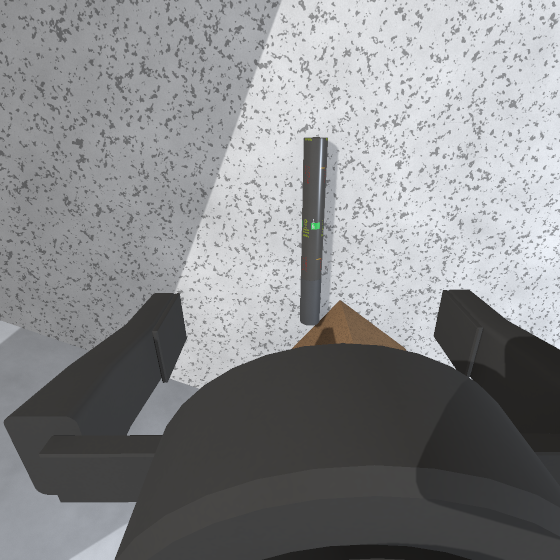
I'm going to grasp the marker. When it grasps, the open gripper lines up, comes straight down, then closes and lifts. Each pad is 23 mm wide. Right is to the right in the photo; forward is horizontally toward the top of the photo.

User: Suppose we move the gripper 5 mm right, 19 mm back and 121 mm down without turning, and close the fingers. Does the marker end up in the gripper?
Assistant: Yes
